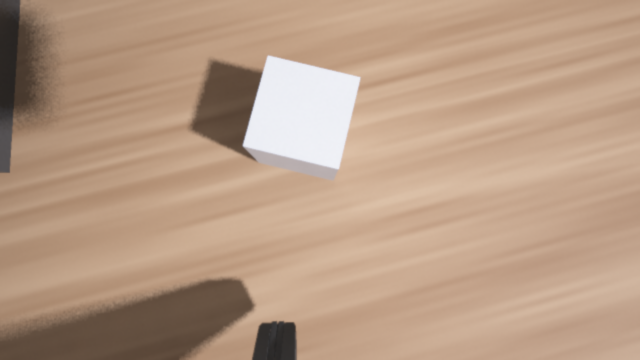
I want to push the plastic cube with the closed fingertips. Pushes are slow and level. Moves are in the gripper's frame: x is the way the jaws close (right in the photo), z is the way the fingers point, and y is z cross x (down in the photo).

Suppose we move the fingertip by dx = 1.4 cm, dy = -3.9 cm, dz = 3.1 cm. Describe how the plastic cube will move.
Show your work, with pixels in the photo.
The push goes from (279, 330) to (328, 150).
In the photo, it goes mostly up.
The center of mass is at (304, 124). Projected to the push's height, it's at (303, 120).
The push's line passes right of the center of mass.
Pushing up, right of the center of mass, turns it counterclockwise.
Answer: It slides, and turns counterclockwise by about 20° (seen from above).

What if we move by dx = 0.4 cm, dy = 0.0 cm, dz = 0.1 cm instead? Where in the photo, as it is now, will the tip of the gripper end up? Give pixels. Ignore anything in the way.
(292, 326)

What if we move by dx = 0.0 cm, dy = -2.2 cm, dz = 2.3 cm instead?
(280, 214)
